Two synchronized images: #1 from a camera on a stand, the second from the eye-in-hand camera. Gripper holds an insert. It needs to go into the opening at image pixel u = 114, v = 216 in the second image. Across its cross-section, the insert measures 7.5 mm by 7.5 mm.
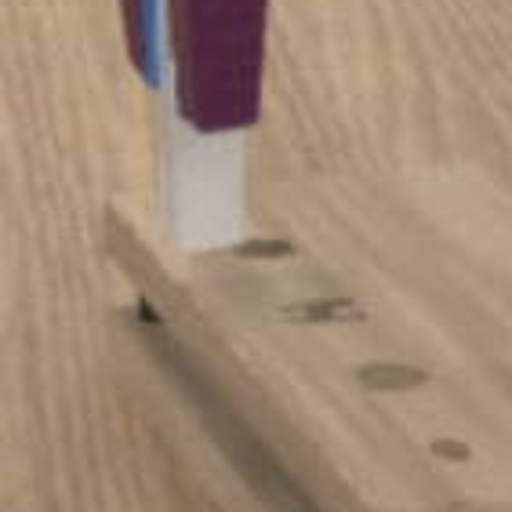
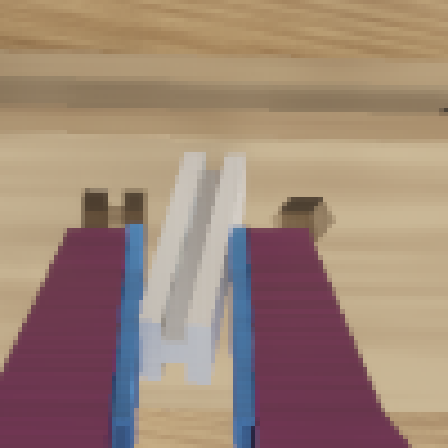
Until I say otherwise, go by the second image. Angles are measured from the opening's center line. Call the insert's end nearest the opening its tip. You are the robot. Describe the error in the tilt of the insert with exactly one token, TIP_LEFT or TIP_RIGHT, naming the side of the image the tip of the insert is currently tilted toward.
TIP_RIGHT

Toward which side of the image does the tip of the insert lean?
Right

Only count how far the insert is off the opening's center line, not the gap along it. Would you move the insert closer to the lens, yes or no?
No

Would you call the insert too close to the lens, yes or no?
Yes

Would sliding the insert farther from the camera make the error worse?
No

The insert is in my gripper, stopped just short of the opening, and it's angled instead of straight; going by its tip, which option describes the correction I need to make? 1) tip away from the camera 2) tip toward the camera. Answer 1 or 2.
2

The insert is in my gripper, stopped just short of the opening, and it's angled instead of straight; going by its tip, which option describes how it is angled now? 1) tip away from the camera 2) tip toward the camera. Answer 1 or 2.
1

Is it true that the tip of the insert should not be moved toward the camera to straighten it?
No

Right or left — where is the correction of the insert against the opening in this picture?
Left

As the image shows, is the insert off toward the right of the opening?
Yes

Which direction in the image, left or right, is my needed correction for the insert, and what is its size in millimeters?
Left, 12.7 mm
